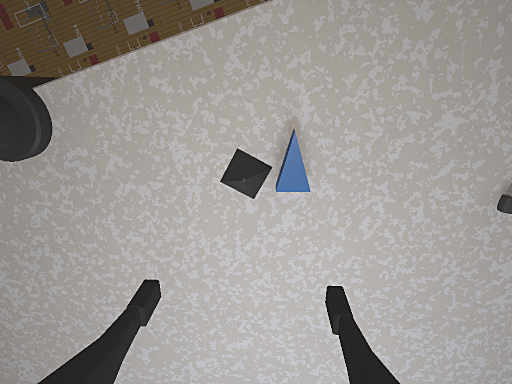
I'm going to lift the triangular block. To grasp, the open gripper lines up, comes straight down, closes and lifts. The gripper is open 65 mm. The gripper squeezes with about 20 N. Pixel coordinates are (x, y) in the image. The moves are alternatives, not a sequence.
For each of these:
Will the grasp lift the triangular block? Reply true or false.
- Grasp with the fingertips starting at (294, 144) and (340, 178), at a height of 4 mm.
false
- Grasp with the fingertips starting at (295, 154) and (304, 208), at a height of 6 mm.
false
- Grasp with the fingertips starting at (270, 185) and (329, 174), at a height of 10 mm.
true
